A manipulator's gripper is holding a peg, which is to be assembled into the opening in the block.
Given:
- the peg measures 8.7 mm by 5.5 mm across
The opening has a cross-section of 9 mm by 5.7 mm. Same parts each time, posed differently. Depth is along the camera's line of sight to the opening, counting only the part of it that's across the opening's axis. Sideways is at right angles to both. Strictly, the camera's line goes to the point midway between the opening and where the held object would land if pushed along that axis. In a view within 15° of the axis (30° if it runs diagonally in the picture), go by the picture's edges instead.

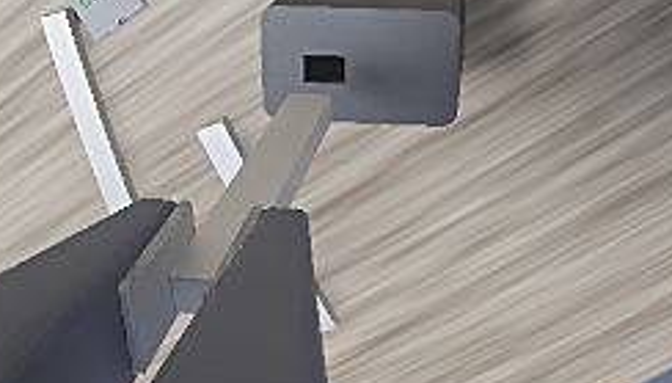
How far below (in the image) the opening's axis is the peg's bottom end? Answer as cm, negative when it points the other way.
0.09
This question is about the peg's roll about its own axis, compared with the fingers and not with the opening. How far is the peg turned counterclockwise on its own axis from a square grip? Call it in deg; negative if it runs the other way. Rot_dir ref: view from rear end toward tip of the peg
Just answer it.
0
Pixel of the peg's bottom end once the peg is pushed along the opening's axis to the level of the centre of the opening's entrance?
(330, 73)

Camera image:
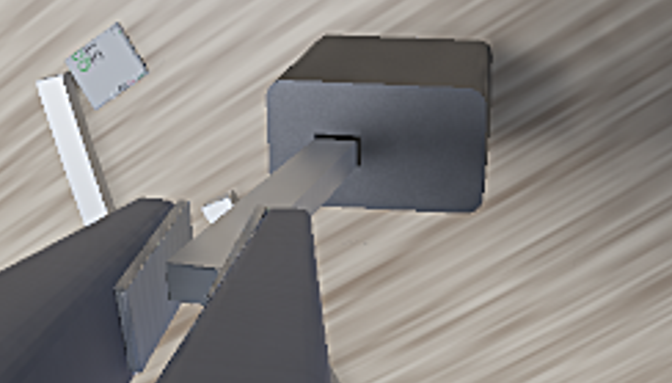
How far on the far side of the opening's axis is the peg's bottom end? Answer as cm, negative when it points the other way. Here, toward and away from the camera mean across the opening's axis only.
-0.01
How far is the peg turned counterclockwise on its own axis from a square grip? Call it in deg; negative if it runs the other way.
0
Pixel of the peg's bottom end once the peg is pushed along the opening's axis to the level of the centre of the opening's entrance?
(337, 150)

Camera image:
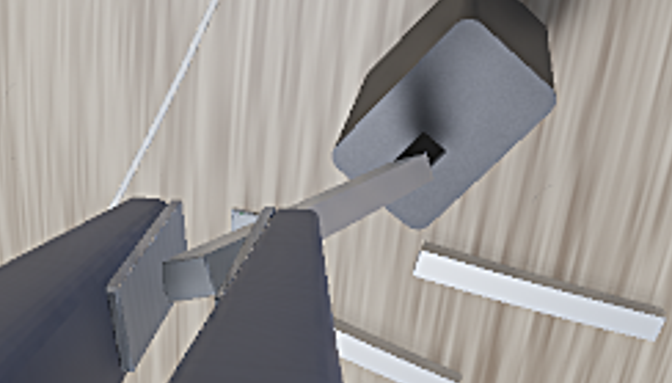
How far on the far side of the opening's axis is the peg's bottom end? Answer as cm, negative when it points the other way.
-0.19
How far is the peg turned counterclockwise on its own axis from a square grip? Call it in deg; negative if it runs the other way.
19
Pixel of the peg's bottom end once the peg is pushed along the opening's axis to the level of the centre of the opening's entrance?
(417, 147)

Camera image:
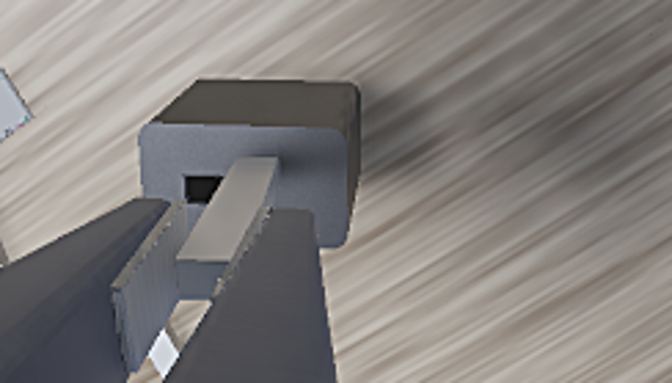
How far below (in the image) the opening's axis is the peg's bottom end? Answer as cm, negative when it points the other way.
-0.56
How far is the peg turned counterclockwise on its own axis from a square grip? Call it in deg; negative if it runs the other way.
1
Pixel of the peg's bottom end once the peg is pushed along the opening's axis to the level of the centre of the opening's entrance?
(260, 165)

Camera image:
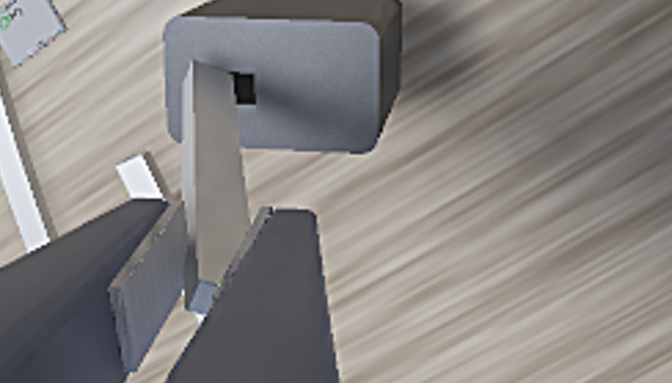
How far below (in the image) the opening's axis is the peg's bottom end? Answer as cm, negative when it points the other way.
-0.28
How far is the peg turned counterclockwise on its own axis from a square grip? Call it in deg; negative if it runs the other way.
-27
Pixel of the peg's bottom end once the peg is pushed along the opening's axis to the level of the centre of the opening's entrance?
(212, 74)

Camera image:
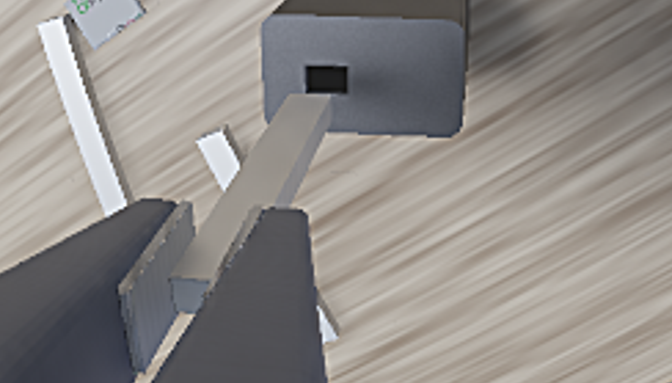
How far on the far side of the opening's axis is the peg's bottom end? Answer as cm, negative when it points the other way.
0.00
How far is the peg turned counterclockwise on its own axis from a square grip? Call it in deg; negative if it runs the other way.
0
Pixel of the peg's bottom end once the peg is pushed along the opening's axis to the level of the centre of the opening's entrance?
(326, 79)

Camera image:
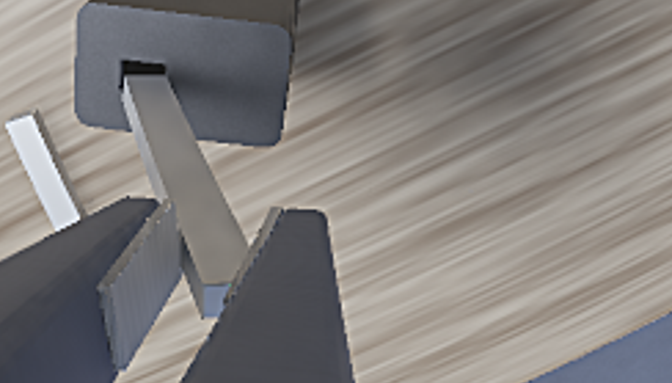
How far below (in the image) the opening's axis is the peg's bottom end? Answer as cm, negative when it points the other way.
0.03
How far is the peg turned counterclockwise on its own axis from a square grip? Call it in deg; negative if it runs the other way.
-10
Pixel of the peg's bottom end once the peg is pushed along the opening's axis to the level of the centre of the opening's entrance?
(150, 78)

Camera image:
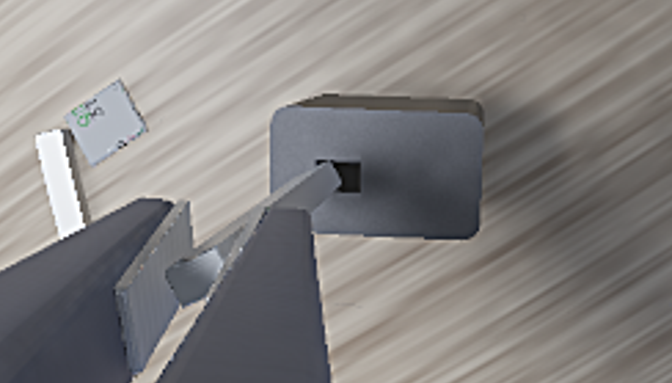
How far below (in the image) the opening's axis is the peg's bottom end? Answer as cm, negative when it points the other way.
0.01
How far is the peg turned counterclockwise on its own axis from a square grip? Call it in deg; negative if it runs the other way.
29
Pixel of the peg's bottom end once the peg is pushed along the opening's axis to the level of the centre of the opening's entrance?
(323, 176)
